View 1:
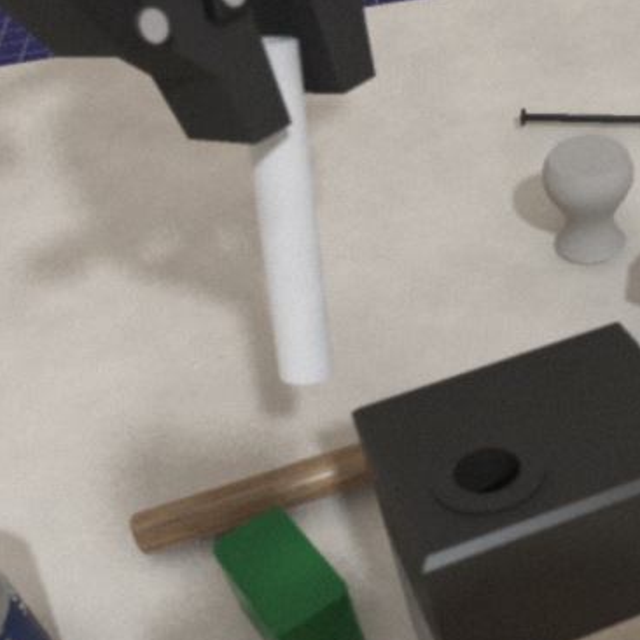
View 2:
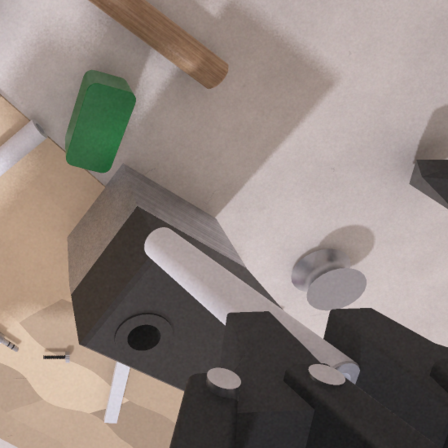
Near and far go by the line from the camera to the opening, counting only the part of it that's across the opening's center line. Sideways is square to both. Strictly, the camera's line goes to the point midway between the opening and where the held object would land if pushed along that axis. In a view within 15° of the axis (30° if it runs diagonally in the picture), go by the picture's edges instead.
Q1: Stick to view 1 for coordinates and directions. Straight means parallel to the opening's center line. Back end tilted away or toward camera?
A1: away
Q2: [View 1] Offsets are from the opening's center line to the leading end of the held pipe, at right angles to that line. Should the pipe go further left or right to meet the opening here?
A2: right
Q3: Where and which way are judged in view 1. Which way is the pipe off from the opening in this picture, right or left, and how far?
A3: Left, 28.3 mm
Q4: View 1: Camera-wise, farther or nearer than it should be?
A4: Farther
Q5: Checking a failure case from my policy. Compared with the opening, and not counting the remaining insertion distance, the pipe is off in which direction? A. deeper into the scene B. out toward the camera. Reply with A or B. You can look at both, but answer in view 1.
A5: A
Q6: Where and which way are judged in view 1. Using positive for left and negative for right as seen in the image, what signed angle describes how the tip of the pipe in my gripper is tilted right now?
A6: 9.1°
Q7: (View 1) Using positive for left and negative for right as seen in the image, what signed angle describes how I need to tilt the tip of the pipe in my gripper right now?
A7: -9.1°
